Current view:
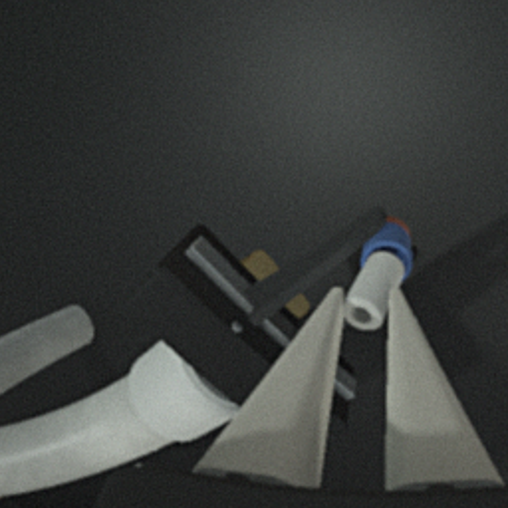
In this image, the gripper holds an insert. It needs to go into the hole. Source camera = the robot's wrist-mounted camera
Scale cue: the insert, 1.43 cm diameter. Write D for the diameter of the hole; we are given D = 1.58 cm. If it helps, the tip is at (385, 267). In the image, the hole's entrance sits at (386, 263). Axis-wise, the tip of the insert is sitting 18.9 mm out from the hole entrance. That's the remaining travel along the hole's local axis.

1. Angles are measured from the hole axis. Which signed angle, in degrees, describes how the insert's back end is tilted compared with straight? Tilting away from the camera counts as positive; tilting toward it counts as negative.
+11.3°

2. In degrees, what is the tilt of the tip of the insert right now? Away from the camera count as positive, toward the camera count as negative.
-11.3°

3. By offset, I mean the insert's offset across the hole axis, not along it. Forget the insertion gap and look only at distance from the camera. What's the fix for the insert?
Move it away from the camera.

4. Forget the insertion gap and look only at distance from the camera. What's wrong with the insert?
Too close to the camera.

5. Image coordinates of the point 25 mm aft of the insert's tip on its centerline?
(362, 313)

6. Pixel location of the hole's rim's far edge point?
(385, 280)

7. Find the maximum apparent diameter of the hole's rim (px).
38 px

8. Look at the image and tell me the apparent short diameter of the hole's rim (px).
33 px

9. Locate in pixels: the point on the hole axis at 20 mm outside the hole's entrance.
(385, 289)

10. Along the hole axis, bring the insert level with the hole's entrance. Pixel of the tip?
(386, 245)
